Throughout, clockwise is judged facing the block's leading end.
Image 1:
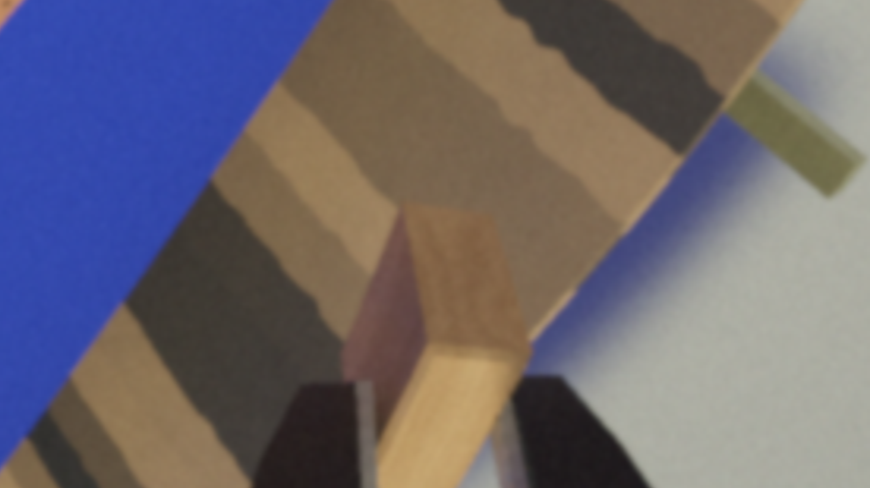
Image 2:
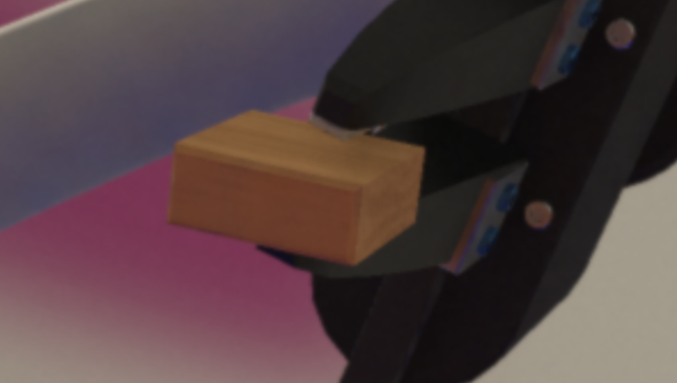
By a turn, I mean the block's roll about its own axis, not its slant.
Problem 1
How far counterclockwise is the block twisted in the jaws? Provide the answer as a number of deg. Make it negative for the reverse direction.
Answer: 15
